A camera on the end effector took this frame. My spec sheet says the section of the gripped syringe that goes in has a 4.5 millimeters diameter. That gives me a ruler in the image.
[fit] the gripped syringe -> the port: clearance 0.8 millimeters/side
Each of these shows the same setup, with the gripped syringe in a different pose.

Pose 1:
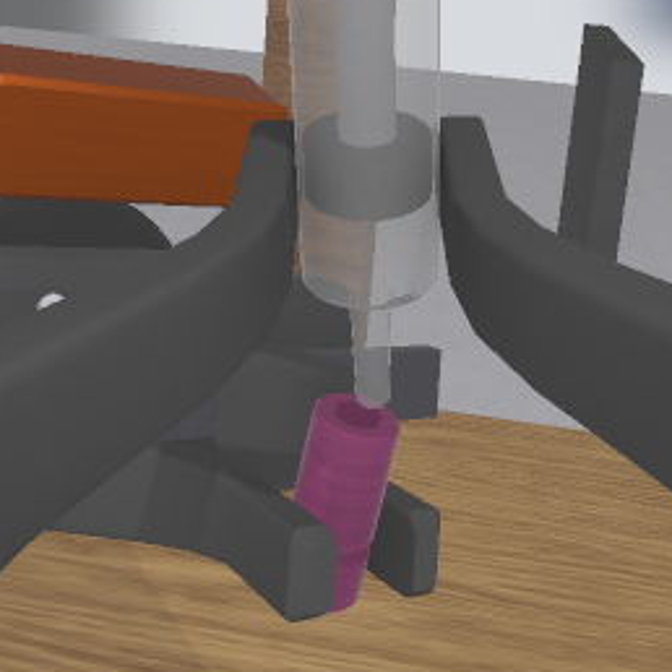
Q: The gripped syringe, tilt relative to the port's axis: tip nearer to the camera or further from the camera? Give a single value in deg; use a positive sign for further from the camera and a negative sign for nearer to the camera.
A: 16
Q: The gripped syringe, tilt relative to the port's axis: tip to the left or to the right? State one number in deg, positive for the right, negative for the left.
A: 12
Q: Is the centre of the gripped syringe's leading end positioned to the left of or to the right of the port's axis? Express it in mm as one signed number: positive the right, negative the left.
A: 1.2
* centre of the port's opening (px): (357, 414)

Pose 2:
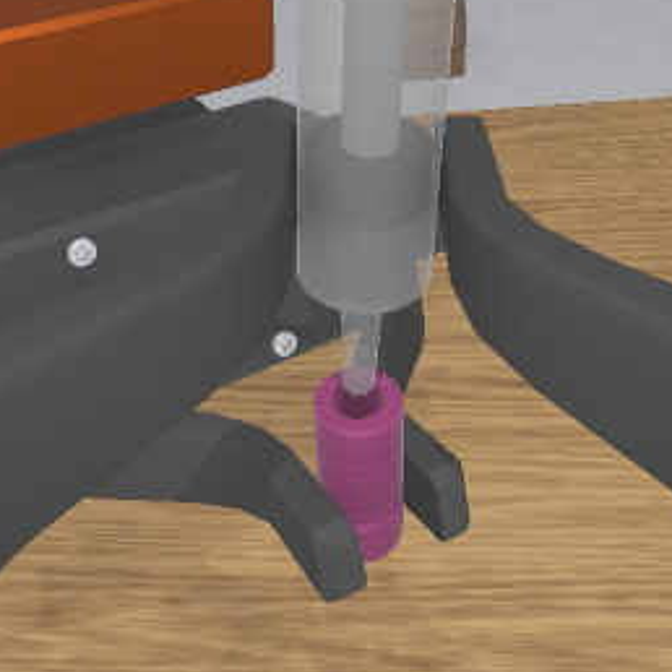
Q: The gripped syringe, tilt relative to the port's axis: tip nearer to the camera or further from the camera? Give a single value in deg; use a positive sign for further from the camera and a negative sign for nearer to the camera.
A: 0
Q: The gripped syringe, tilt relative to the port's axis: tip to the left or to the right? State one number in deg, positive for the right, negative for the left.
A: -3
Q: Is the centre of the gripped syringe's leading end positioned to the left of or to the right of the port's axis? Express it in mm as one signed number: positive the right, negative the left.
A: 0.1
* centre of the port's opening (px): (358, 398)

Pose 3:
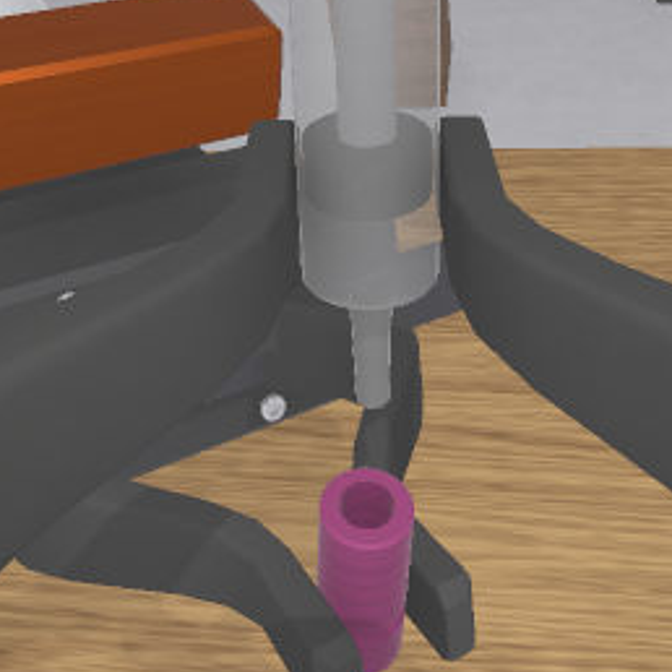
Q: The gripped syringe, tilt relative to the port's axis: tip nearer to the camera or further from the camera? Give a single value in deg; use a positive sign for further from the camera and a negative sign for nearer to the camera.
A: -4
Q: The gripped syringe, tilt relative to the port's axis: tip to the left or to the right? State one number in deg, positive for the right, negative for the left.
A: 4
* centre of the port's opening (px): (367, 504)

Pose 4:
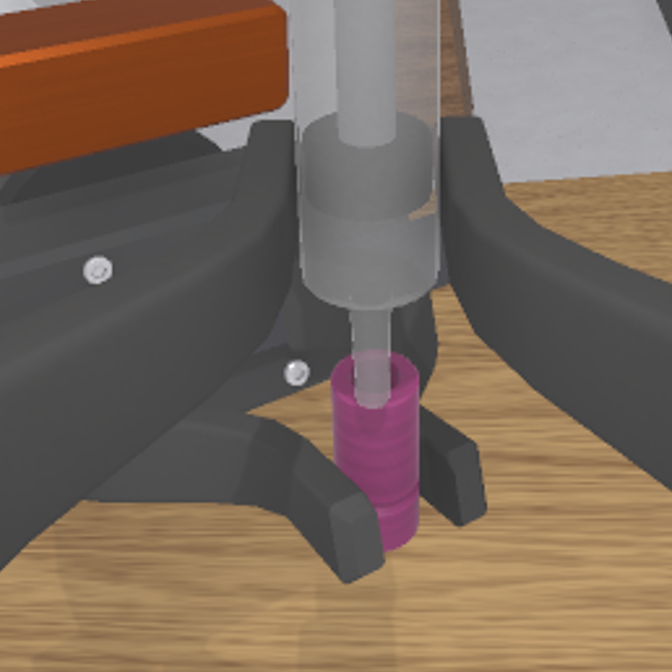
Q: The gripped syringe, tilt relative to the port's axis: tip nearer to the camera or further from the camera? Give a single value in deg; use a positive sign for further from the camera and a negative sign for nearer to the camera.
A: 0
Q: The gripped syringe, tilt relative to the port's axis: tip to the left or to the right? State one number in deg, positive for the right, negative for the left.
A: 0
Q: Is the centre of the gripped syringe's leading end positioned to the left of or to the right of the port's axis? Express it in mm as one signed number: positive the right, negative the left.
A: -0.3
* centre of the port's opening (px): (374, 375)

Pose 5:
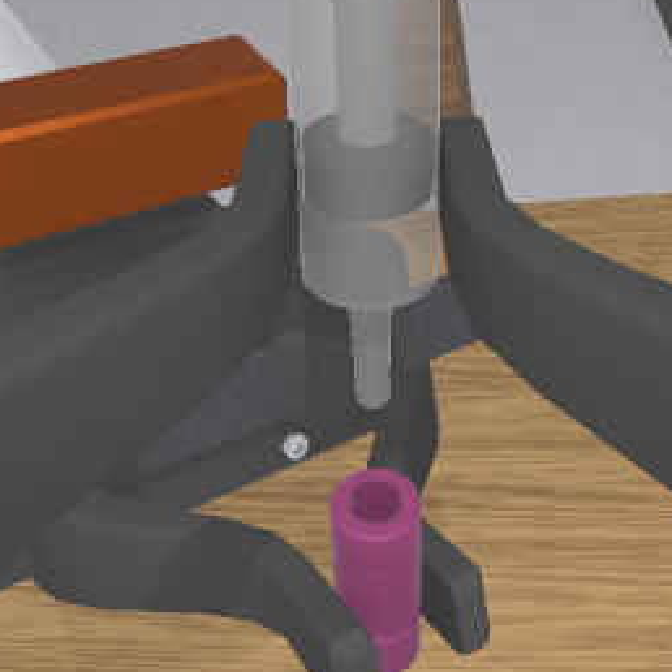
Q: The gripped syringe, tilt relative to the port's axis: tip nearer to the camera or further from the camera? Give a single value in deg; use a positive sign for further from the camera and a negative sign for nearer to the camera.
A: 0
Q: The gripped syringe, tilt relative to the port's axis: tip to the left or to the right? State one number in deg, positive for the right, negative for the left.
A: 0
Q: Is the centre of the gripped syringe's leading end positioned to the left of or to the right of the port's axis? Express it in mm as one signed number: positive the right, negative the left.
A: 0.0
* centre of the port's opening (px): (375, 501)

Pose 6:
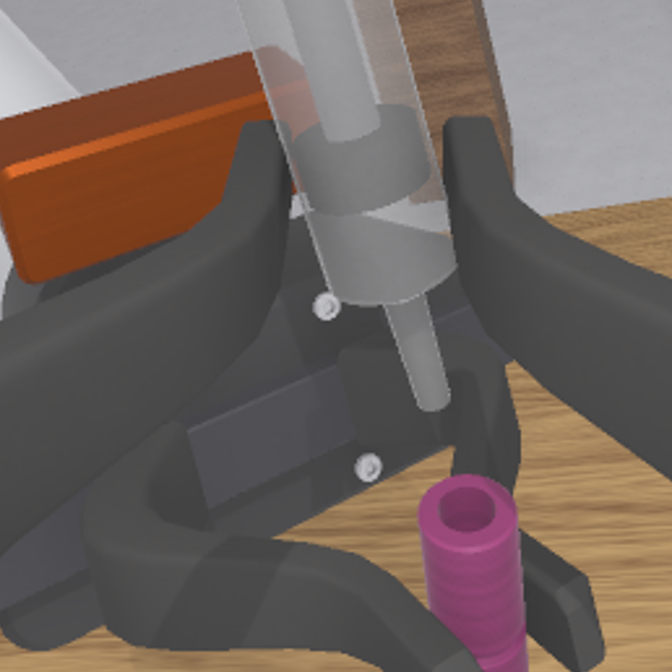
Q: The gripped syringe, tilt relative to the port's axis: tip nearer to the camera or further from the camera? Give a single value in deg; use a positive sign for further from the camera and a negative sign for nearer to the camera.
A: -3
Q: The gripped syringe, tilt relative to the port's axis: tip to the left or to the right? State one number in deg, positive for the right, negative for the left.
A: 9
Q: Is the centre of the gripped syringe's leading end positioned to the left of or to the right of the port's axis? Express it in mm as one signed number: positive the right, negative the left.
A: -2.3
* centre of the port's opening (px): (466, 509)

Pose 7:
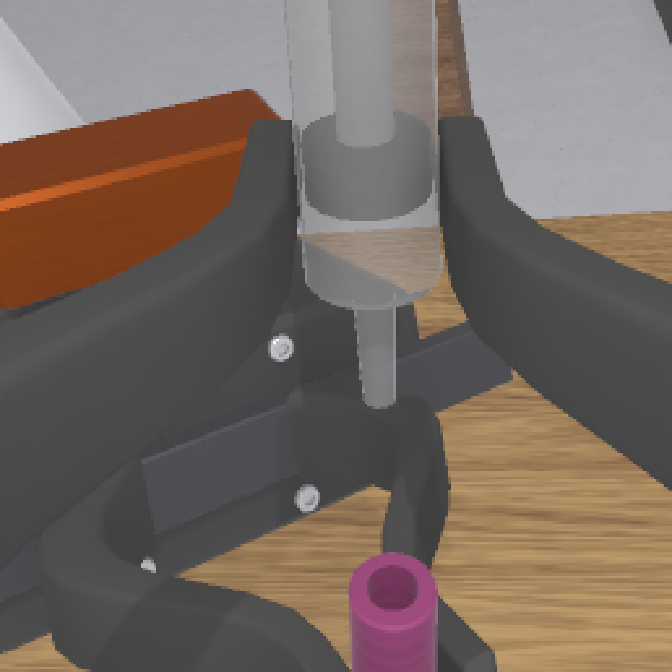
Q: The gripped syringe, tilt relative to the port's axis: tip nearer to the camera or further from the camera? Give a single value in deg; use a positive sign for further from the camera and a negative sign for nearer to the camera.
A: 0
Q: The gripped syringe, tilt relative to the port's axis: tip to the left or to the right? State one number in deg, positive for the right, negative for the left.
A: 2
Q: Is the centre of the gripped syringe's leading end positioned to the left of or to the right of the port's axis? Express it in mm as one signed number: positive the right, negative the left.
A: -1.2
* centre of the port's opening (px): (392, 587)

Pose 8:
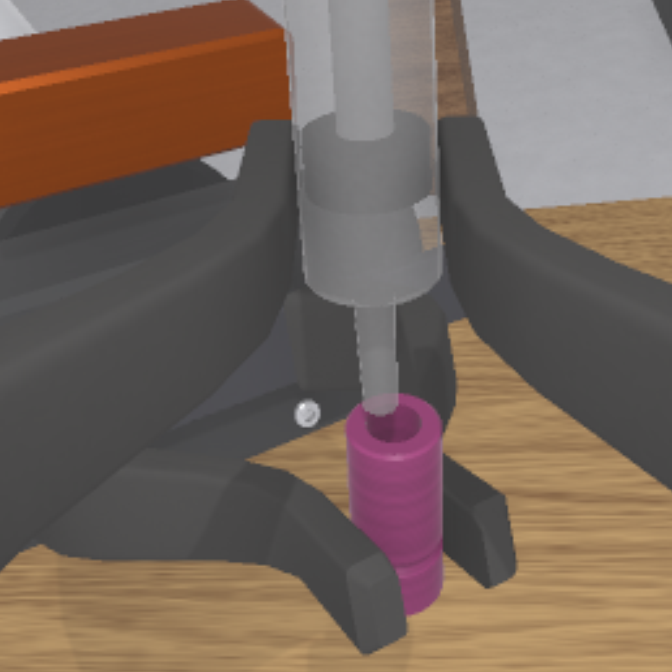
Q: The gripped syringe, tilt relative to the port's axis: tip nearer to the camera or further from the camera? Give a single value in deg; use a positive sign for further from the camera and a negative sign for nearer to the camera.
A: -2
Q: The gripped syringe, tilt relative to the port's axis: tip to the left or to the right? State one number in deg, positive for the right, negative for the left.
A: 1
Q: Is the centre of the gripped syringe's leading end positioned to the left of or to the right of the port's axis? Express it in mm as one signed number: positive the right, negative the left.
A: -1.4
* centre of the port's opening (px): (393, 422)
